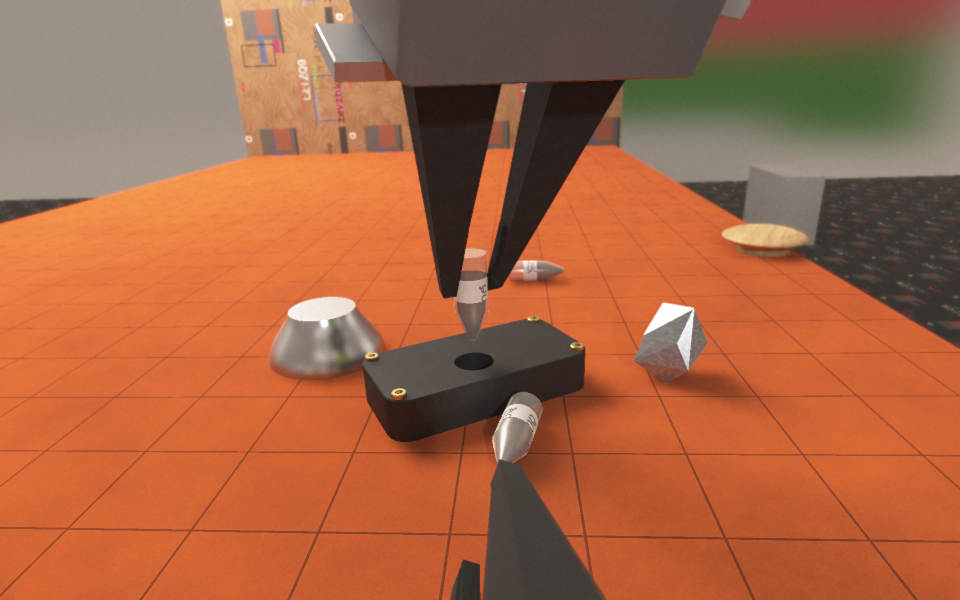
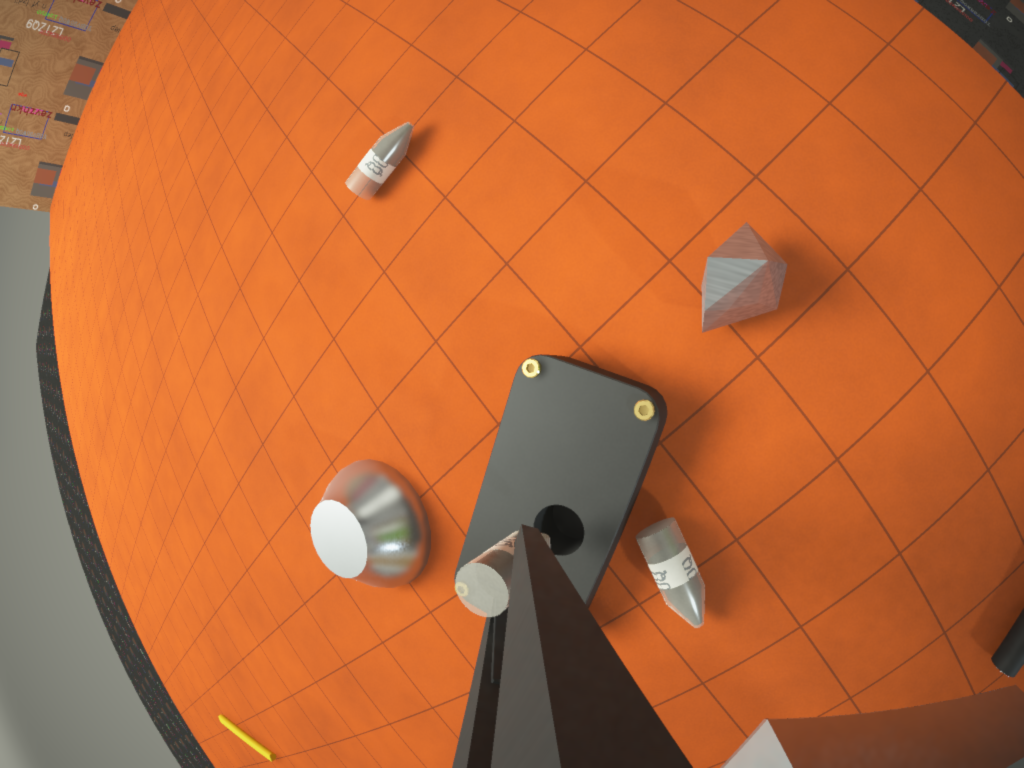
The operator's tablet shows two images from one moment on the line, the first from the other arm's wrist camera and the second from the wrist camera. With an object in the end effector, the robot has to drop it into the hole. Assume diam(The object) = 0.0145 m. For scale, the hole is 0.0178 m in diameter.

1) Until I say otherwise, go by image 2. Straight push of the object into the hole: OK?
Yes. It's lined up and straight, so slide it straight in.
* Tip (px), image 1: [472, 339]
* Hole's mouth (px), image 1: [474, 361]
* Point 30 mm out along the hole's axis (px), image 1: [471, 298]
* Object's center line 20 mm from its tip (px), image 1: [471, 296]
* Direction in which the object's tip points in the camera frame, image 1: [0.04, 0.94, 0.35]
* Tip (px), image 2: [544, 539]
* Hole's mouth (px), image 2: [558, 530]
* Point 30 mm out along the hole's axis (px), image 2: [519, 563]
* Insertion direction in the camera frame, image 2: [0.44, -0.03, 0.90]
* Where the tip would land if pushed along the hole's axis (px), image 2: [556, 529]
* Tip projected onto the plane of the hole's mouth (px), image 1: [473, 360]

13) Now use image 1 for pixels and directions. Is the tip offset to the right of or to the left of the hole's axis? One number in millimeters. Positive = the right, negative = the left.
-0.1
